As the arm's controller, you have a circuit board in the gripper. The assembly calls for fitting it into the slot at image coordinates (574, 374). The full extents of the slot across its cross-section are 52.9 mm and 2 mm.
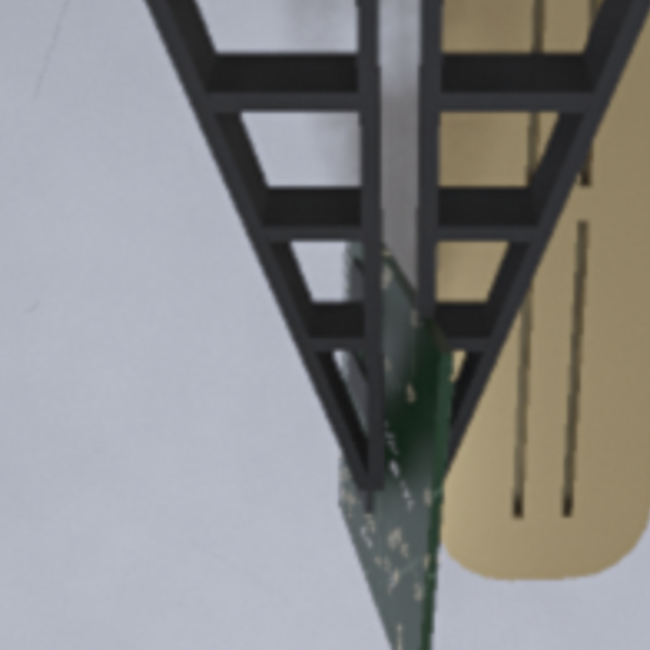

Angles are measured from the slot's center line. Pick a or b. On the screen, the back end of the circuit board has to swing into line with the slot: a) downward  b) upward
b

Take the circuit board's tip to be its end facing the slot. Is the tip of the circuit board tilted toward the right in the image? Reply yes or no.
no

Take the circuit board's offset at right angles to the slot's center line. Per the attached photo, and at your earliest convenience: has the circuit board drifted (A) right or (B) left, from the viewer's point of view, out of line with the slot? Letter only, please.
B

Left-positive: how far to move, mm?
-40 mm

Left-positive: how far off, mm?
40 mm

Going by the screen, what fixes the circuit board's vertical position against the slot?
Bring it lower
